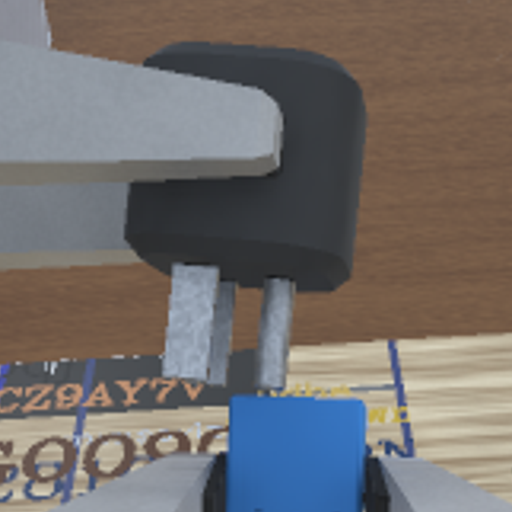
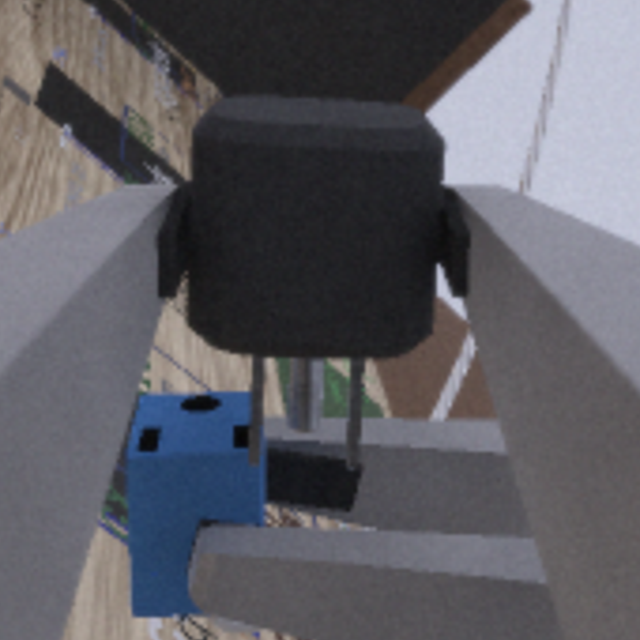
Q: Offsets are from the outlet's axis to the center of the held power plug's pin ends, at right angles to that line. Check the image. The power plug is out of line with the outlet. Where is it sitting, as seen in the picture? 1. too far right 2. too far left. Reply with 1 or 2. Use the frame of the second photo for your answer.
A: 1
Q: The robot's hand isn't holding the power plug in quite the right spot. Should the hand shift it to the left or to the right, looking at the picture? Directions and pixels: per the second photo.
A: It should shift it to the left.
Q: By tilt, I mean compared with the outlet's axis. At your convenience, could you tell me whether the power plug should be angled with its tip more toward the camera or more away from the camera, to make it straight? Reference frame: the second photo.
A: Away
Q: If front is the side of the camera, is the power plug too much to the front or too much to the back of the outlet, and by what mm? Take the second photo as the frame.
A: Too much to the front, 9.6 mm.
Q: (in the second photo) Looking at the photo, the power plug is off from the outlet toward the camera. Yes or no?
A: Yes
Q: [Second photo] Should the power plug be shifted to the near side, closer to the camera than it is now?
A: No
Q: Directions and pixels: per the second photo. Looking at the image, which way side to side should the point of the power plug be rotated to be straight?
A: Right
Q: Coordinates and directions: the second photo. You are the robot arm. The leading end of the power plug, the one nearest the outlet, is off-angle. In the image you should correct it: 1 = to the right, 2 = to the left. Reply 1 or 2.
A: 1
